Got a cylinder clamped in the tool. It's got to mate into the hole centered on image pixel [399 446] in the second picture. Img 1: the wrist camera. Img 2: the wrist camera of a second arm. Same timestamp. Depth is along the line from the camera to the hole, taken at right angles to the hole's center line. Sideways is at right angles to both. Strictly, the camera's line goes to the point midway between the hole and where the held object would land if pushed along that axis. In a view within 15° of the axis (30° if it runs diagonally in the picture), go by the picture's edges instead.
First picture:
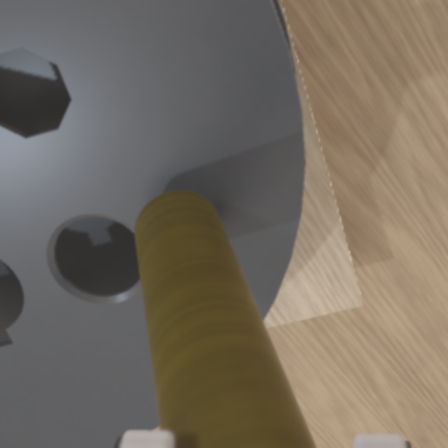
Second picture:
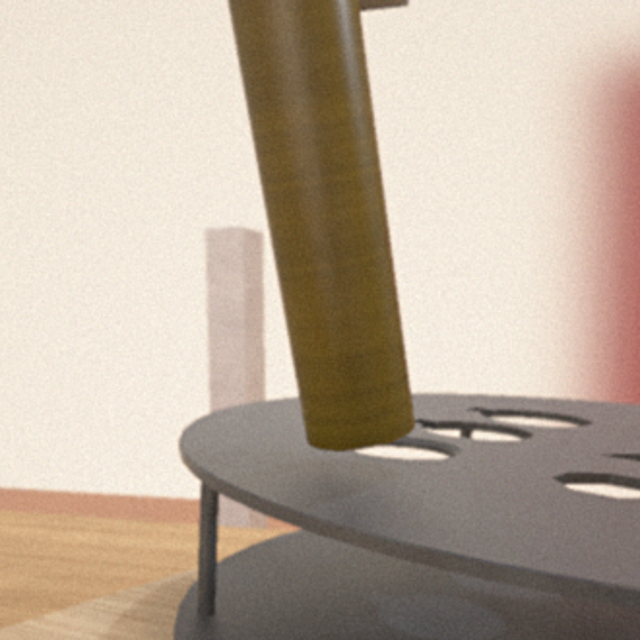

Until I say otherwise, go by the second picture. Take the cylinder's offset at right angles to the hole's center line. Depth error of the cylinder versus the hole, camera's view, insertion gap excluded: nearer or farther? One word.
nearer
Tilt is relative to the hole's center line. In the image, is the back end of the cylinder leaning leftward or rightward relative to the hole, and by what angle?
Leftward, 12°
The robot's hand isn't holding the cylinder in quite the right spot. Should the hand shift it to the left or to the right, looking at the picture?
It should shift it to the right.
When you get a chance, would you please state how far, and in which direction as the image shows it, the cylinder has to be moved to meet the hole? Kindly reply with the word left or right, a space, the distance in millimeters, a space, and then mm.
right 9 mm
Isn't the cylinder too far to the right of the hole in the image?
No
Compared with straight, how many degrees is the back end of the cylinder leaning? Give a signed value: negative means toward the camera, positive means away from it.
-10°
